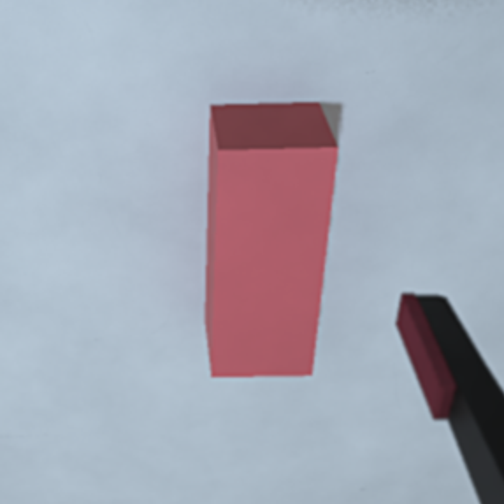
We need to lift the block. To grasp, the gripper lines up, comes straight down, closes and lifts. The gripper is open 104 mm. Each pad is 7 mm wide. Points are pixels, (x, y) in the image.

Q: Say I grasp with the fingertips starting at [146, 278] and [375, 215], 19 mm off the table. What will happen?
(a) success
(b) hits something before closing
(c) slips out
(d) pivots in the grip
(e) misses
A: a
